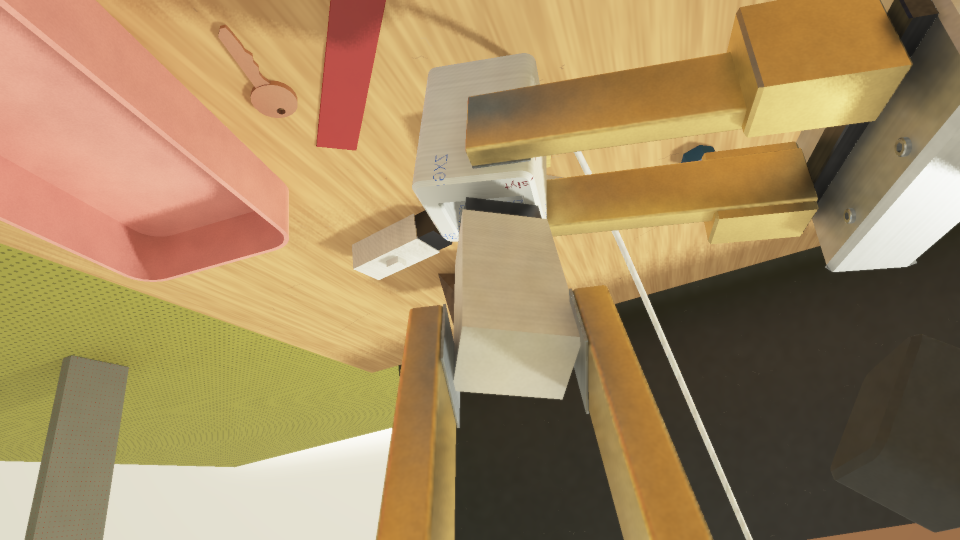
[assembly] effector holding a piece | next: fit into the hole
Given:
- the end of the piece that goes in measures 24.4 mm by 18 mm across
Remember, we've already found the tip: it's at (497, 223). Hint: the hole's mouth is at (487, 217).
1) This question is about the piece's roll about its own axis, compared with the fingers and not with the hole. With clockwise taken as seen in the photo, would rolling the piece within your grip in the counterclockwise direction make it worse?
No

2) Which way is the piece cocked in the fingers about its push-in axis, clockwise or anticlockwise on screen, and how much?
clockwise, 16°

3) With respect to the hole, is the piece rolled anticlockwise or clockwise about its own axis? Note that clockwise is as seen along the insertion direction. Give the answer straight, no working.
clockwise

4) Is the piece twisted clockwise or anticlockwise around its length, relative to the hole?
clockwise

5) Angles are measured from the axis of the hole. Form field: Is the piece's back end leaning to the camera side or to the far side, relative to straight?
The back end leans 31° to the camera side.

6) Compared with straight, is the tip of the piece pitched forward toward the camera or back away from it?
The tip is pitched back away from the camera.

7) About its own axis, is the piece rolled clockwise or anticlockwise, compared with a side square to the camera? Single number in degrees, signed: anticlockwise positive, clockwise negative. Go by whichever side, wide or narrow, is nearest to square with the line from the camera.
-15

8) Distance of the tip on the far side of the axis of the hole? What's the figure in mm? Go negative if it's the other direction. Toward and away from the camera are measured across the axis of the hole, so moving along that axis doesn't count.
-4

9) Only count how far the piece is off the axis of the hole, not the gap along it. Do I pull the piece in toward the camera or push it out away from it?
Push it out away from the camera, 4 mm.

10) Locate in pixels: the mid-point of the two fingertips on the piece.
(511, 331)

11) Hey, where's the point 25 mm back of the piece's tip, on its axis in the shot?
(502, 262)

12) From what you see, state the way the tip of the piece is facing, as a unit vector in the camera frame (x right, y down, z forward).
[-0.03, -0.55, 0.83]

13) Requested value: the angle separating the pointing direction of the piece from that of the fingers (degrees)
0

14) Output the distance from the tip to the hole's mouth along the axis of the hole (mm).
5

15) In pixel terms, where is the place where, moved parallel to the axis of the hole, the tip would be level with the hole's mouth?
(498, 211)

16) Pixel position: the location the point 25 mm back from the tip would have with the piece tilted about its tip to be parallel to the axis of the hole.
(494, 290)

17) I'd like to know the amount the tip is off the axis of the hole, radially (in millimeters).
6
